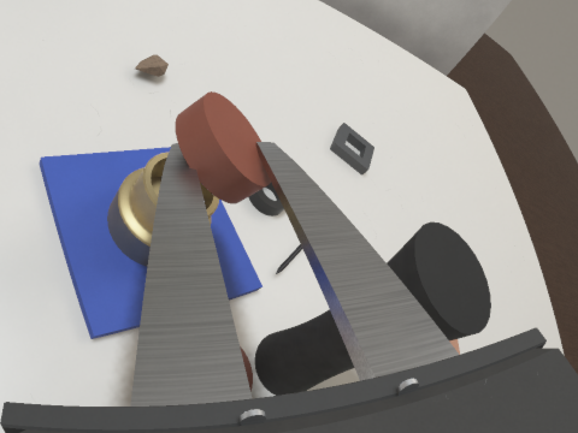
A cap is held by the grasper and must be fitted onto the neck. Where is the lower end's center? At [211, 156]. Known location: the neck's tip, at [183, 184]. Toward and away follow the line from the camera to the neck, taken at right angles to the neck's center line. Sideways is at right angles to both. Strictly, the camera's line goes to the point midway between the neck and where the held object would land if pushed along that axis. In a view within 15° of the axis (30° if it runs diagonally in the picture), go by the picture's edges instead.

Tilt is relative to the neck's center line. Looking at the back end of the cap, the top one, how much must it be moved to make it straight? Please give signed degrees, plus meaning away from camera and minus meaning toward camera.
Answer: -17°

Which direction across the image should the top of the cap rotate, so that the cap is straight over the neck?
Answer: Left

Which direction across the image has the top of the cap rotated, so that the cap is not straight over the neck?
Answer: Right

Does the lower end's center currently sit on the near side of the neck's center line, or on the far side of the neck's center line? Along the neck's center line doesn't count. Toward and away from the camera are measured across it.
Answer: near side

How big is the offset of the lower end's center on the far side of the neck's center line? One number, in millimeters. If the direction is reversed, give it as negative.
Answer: -5
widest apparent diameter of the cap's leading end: 106 px
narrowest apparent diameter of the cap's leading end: 44 px
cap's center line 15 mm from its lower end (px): [239, 138]
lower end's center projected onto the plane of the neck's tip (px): [182, 194]
